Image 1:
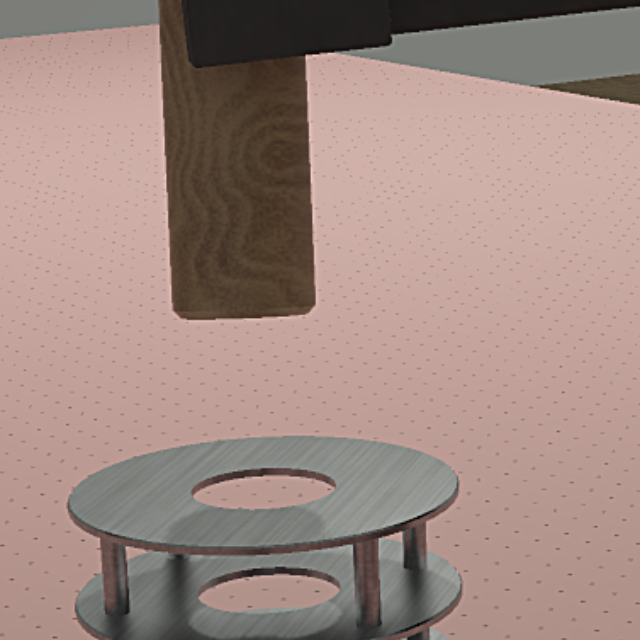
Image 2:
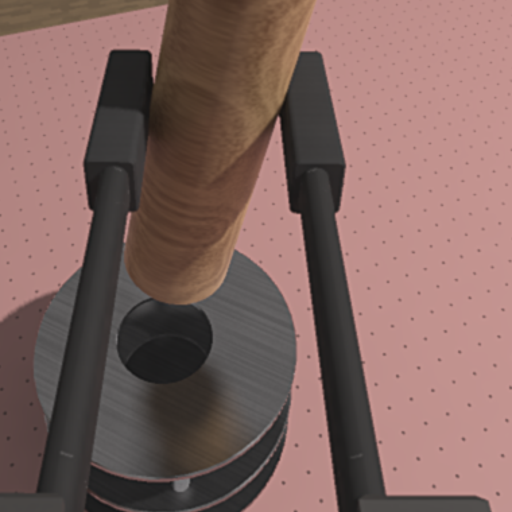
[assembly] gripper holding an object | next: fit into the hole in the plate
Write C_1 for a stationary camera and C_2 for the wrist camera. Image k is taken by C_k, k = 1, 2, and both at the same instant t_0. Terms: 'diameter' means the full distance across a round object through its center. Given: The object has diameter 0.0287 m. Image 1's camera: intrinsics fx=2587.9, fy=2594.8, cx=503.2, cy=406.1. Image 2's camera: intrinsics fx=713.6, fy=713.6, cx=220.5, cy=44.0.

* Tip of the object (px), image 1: [244, 316]
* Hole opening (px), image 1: [263, 488]
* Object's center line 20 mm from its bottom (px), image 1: [240, 215]
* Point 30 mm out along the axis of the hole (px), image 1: [255, 343]
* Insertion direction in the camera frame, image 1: [0.03, 0.97, 0.25]
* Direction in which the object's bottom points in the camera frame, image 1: [0.04, 1.00, 0.08]
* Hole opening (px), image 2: [164, 337]
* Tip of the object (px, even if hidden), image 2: [175, 260]
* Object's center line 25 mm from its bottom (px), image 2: [190, 202]
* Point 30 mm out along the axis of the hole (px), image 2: [161, 275]
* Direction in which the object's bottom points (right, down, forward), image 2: [-0.19, 0.78, 0.60]
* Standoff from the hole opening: 34.8 mm
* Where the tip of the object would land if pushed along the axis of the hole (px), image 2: [178, 332]
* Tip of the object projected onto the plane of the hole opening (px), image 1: [253, 483]
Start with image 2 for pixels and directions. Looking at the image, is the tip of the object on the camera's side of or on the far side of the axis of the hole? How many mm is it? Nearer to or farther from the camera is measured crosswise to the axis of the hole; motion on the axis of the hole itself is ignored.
1.0 mm to the far side
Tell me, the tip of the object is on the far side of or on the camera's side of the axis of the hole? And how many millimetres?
1.0 mm to the far side
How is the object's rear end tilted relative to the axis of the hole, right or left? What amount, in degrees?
10 degrees right
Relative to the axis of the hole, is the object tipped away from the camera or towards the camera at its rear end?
Towards
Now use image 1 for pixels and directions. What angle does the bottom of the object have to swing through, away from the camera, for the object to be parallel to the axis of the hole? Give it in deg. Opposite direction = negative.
10
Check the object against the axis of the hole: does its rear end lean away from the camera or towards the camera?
Away
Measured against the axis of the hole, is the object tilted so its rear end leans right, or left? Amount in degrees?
1 degree right
